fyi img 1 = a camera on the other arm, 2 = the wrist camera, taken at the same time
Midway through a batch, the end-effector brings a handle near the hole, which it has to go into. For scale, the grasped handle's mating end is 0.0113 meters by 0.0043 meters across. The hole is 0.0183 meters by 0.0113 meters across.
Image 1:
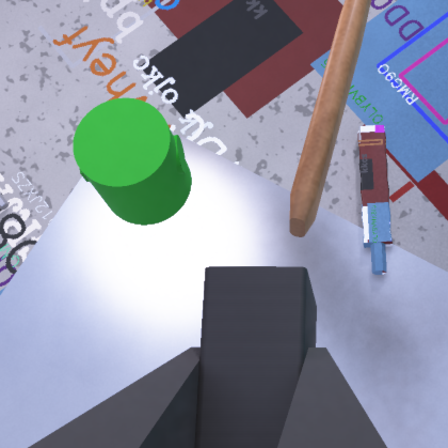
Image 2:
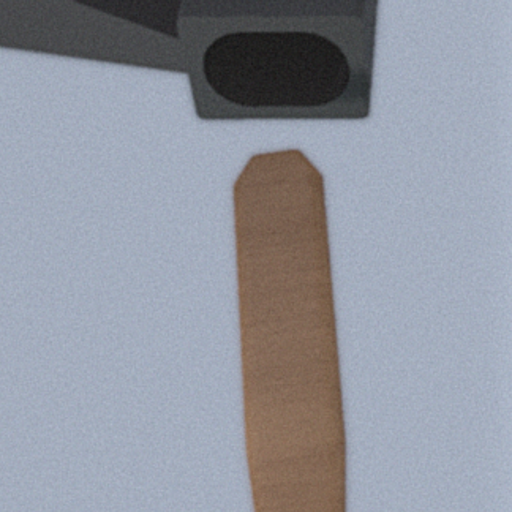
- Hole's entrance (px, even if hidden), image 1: (264, 288)
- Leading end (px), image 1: (297, 227)
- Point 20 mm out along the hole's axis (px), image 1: (268, 174)
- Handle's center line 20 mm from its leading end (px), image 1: (324, 126)
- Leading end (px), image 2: (276, 157)
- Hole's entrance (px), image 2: (276, 70)
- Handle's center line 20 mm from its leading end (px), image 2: (285, 293)
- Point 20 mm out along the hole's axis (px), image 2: (261, 176)
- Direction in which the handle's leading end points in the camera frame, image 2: [-0.12, -0.89, 0.44]
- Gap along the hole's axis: 10.6 mm
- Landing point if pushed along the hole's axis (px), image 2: (283, 102)
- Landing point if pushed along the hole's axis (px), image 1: (295, 289)

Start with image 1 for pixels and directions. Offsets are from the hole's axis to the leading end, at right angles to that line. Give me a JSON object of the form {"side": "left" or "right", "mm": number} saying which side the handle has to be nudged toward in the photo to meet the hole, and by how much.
{"side": "left", "mm": 5.0}

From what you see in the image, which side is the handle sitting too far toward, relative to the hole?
The right

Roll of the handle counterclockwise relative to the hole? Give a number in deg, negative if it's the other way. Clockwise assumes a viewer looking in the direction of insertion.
5

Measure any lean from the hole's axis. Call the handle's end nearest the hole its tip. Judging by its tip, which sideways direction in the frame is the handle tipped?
Left

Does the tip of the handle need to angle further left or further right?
Further right

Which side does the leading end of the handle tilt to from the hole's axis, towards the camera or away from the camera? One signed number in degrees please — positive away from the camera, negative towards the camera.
-5

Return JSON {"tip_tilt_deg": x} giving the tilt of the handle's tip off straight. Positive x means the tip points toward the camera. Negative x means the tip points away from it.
{"tip_tilt_deg": 5}

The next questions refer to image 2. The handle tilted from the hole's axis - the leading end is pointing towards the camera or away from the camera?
Towards
